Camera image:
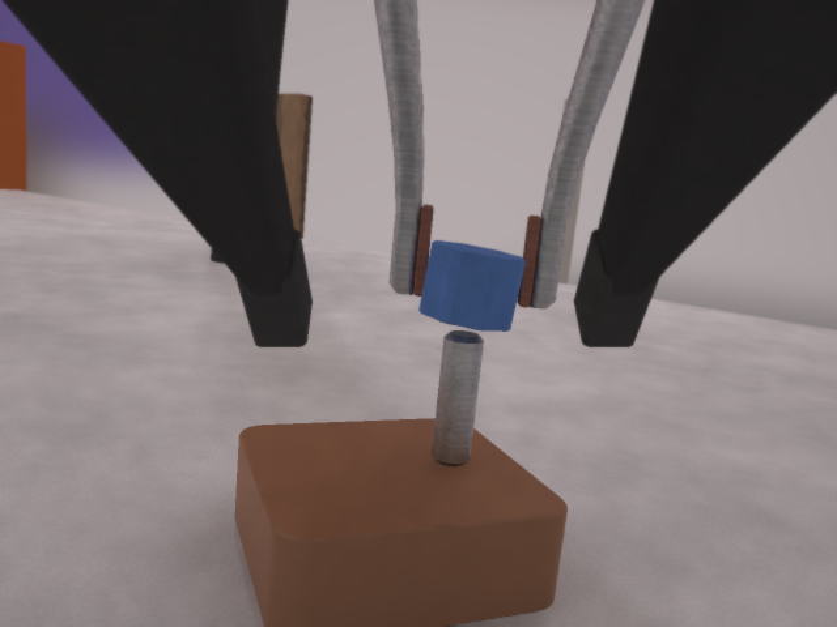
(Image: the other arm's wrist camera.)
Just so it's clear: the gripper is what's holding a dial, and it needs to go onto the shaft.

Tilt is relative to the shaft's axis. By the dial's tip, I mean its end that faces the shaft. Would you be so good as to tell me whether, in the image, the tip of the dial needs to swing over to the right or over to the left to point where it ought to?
It needs to swing 5° over to the right.
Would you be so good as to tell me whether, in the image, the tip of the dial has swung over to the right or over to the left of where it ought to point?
It has swung 5° over to the left.
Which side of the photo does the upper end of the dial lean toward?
The right.
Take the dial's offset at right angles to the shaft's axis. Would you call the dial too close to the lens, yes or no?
No
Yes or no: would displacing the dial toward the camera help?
Yes
